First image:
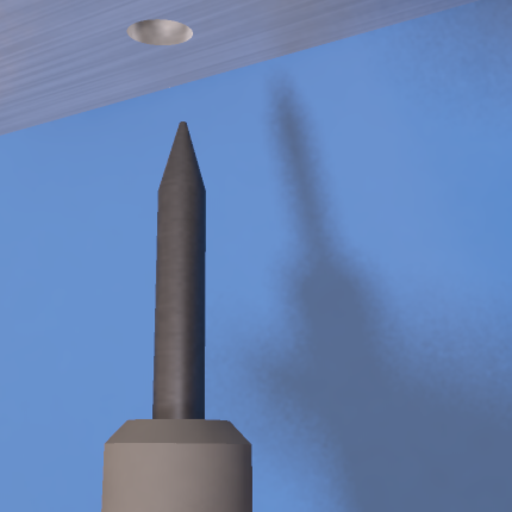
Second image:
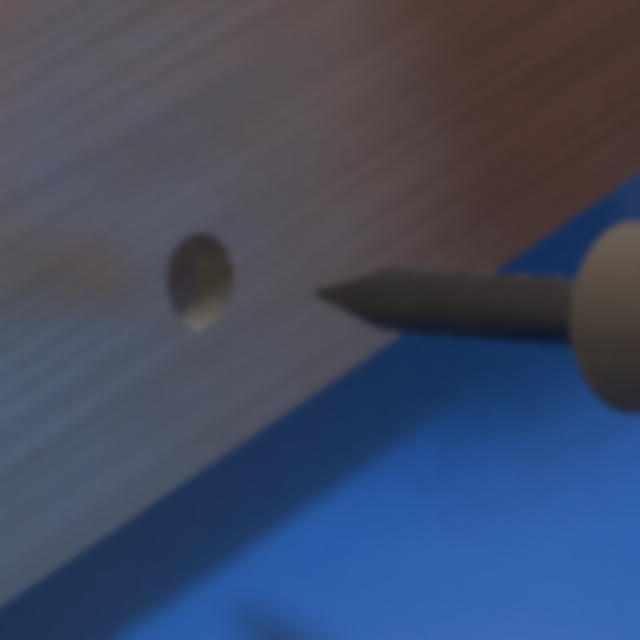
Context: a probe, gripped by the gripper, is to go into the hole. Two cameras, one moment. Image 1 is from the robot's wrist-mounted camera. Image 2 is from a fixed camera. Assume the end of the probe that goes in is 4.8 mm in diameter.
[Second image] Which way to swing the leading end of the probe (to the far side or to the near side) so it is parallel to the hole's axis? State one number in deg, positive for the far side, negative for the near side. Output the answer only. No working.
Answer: +1
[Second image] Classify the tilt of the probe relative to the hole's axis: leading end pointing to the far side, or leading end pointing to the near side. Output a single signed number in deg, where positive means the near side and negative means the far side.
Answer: +1
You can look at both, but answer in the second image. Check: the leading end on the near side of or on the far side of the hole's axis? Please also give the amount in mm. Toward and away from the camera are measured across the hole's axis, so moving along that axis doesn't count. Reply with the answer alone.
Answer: far side, 3 mm
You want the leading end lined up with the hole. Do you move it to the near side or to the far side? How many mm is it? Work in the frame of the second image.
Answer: near side, 3 mm
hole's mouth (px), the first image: x=159, y=32
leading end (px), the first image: x=183, y=122
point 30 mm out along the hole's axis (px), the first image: x=148, y=323
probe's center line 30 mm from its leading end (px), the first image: x=178, y=436
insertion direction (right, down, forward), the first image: [0.02, -0.93, 0.38]
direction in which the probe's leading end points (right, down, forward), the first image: [0.01, -0.93, 0.37]
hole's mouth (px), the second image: x=199, y=279
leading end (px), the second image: x=318, y=293
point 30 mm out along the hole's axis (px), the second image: x=492, y=299
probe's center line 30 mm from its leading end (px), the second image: x=627, y=316
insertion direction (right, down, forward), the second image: [-0.65, 0.05, 0.76]
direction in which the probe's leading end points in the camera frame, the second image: [-0.66, 0.04, 0.75]
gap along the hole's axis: 10 mm
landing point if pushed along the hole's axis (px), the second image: x=225, y=287
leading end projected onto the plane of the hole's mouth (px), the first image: x=185, y=32
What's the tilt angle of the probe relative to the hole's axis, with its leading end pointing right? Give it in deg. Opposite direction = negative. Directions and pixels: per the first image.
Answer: -1
